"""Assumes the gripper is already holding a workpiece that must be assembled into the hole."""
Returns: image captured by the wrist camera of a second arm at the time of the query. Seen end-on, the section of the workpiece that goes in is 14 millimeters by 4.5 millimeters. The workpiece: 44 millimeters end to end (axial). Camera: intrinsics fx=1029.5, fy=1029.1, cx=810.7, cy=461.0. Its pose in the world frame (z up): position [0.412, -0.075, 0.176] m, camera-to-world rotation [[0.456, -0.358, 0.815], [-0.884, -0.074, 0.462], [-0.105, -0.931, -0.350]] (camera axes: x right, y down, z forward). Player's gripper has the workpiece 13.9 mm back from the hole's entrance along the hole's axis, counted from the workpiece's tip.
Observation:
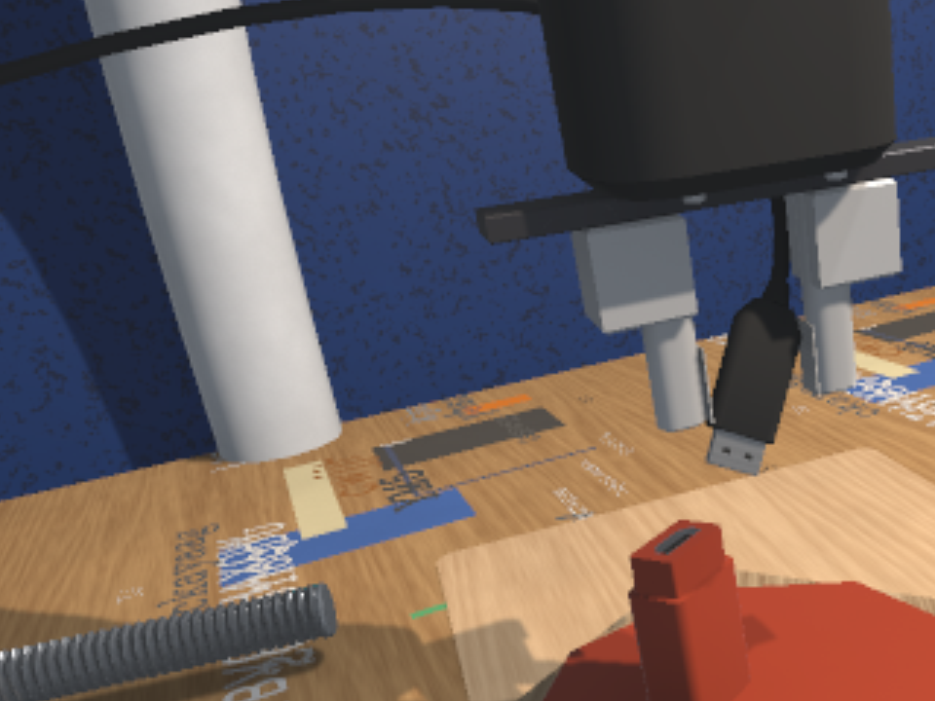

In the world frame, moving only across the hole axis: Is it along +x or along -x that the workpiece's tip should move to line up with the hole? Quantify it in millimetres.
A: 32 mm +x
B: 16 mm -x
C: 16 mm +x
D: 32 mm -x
B
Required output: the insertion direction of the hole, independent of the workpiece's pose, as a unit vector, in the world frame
[0.00, 0.00, -1.00]
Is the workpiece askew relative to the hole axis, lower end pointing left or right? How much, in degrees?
Left, 24°
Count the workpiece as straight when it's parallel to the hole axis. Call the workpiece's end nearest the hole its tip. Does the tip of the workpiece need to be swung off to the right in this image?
Yes.
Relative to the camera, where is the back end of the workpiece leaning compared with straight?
Away from the camera
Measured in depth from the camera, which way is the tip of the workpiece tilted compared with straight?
Toward the camera
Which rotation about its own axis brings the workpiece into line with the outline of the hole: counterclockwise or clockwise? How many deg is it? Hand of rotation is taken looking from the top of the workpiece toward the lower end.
Counterclockwise, 38°
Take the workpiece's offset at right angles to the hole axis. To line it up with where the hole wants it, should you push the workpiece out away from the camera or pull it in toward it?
Pull in
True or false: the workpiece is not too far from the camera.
False
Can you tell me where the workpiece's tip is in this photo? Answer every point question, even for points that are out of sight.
[730, 469]
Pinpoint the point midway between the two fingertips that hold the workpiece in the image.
[760, 405]
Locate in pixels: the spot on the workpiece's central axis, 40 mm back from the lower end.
[770, 319]
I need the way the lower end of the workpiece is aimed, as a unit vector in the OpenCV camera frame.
[-0.25, 0.97, -0.05]
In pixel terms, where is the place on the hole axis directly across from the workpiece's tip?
[667, 489]
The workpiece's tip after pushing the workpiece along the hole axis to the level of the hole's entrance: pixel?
[737, 518]
